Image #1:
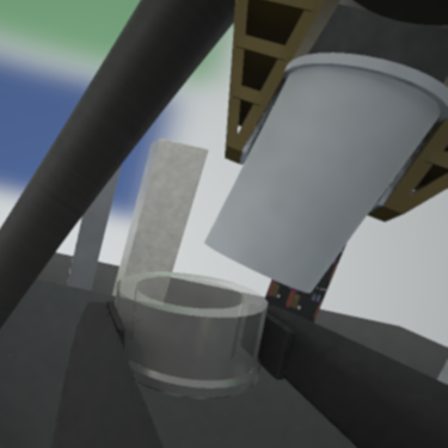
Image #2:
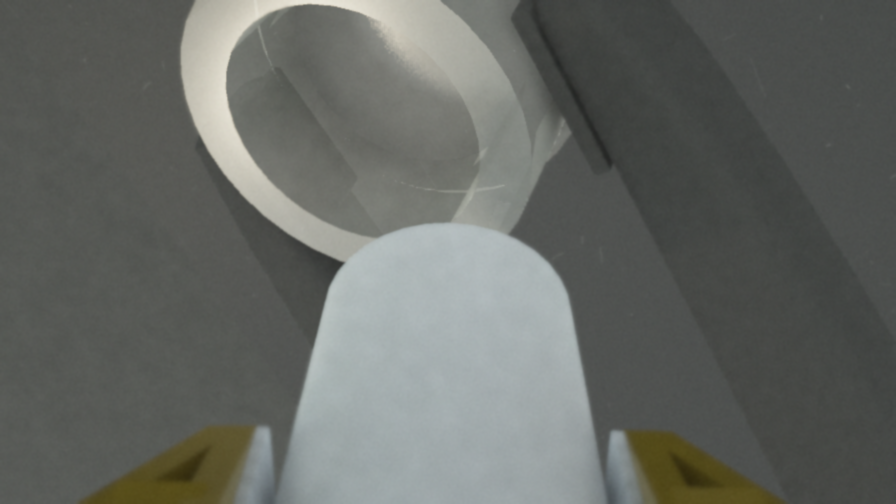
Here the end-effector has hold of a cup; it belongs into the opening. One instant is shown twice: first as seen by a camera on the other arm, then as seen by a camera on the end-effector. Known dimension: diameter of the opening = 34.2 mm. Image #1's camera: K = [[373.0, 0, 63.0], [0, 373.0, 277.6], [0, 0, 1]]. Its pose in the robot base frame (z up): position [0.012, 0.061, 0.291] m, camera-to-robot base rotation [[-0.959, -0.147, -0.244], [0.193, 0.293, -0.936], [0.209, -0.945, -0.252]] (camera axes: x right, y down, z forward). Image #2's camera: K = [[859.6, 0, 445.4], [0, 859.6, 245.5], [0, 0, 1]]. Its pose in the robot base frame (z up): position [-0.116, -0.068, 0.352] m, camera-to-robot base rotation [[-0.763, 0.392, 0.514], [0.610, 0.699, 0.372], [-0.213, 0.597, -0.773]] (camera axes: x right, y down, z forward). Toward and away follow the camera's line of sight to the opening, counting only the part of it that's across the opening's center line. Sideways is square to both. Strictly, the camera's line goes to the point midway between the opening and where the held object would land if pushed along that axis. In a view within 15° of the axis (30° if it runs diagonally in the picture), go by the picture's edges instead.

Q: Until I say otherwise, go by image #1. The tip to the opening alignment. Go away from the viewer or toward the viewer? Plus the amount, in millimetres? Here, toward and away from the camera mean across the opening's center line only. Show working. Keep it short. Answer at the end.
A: Image #1: tip at [254, 265], opening at [188, 290]
Image #2: tip at [447, 323], opening at [348, 133]
Let g be the gap along the axis, d the offset away from image #1's camera, and s the offset to the right in image #1
s ≈ 17.0 mm
In image #1 it looks 9.0 mm out along the axis: 0.96 g + 0.28 d - 0.02 s = 9.0
In image #2 it looks 10.4 mm out along the axis: 0.7 g - 0.55 d - 0.44 s = 10.4
Solving: g = 14.0 mm, d = -14.7 mm
=> away, 14.7 mm

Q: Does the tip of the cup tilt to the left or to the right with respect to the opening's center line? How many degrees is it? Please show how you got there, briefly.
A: Tip at [254, 265]
30 mm back along its center line: [320, 156]
If it were straight, that would be at [276, 147]
The difference has a component of 47.9 px to the right
At about 4.7 px/mm, that's 47.9 / 4.7 = 10.2 mm
Its rear end leans asin(10.2 / 30) = 20° that way, so its tip points to the left
=> left, 20°

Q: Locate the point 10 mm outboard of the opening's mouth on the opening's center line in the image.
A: [191, 261]

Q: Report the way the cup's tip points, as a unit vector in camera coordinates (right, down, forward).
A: [-0.38, 0.87, 0.31]

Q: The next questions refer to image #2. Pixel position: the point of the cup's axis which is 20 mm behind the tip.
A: [443, 459]

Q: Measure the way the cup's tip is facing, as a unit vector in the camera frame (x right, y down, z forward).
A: [0.02, -0.60, 0.80]

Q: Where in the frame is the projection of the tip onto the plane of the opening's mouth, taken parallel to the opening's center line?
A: [485, 245]

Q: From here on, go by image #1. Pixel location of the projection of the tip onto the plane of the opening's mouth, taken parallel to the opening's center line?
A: [245, 314]
